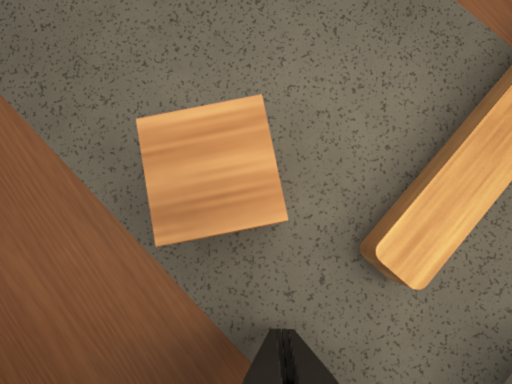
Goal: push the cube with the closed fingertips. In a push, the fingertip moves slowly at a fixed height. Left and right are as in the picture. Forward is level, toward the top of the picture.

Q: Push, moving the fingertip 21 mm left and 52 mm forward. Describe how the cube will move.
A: It slides along with almost no turn.
